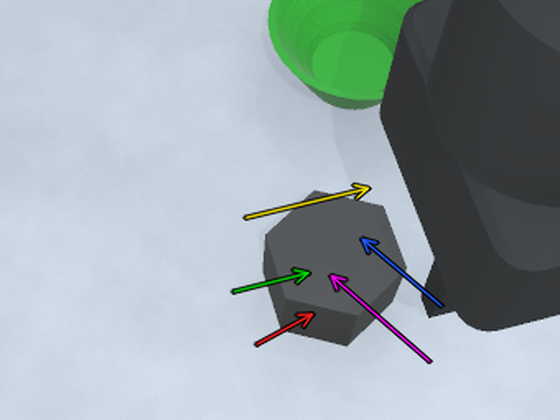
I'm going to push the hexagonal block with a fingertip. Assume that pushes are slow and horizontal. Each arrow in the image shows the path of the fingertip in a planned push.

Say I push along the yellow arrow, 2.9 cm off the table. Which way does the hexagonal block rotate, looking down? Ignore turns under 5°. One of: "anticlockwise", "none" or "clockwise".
clockwise
